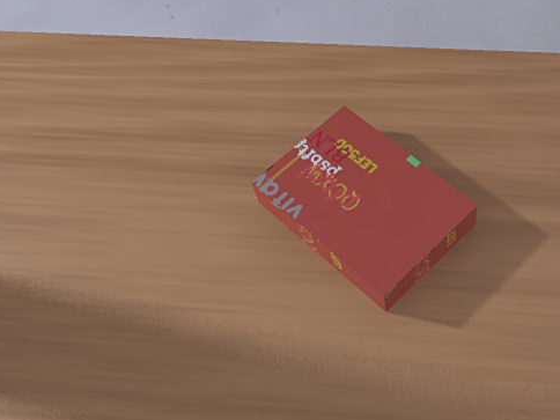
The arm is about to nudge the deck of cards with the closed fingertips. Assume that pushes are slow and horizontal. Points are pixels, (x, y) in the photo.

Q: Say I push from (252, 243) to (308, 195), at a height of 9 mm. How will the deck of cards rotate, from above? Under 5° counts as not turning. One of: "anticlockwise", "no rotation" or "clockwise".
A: clockwise
